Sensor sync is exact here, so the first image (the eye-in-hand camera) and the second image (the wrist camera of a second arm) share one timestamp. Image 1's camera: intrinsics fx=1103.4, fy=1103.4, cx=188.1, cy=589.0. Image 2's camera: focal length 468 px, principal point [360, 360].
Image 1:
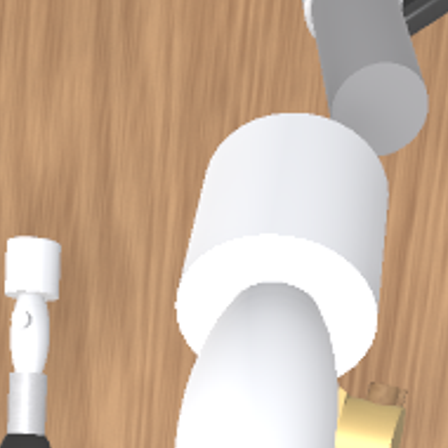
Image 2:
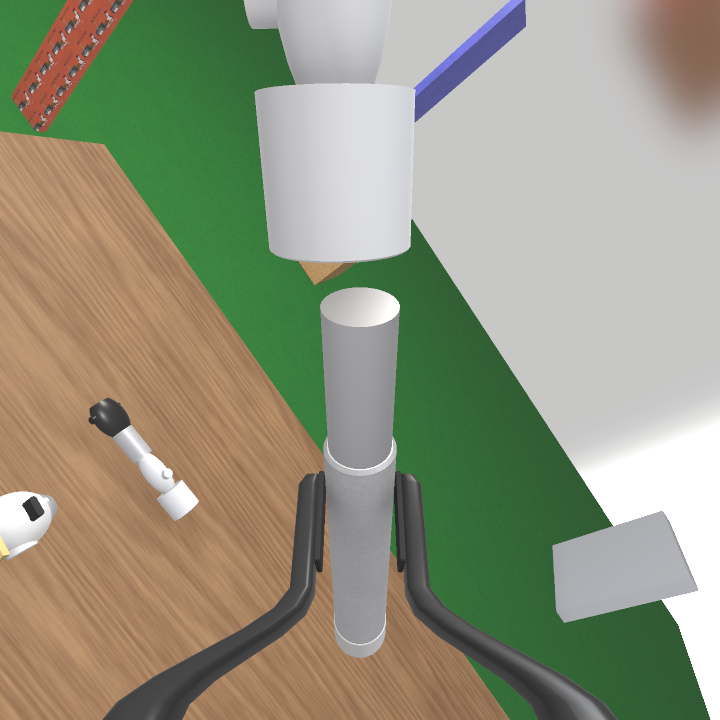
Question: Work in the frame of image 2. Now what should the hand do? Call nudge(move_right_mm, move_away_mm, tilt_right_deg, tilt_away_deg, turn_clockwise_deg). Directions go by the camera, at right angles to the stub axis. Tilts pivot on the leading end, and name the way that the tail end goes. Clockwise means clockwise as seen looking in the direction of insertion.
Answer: nudge(2.6, -11.5, 1, -11, 0)
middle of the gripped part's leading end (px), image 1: [295, 195]
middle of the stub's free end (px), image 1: [379, 111]
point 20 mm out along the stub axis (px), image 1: [404, 214]
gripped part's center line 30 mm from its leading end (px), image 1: [263, 390]
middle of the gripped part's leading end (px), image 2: [340, 247]
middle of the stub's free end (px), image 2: [359, 305]
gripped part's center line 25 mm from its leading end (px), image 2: [334, 44]
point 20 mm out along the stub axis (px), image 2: [359, 140]
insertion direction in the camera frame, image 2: [0.00, 0.81, 0.59]
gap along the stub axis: 0.0033 m
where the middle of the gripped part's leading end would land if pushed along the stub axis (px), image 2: [340, 268]
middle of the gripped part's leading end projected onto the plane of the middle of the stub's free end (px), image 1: [293, 179]
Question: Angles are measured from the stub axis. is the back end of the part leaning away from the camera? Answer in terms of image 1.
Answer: yes
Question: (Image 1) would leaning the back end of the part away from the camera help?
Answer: no
